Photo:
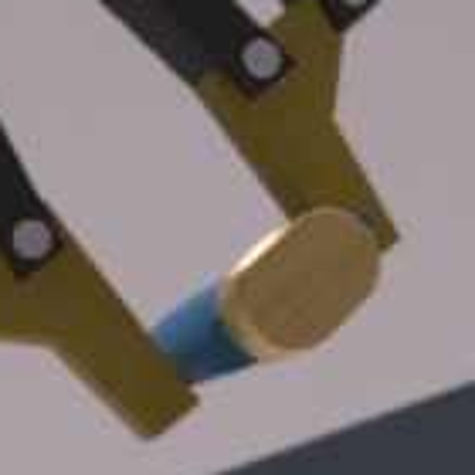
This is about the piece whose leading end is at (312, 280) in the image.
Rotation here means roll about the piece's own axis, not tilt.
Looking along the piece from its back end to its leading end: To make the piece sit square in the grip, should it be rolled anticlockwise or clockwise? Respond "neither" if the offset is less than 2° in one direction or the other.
anticlockwise

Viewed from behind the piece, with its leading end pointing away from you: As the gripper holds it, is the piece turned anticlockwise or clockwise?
clockwise
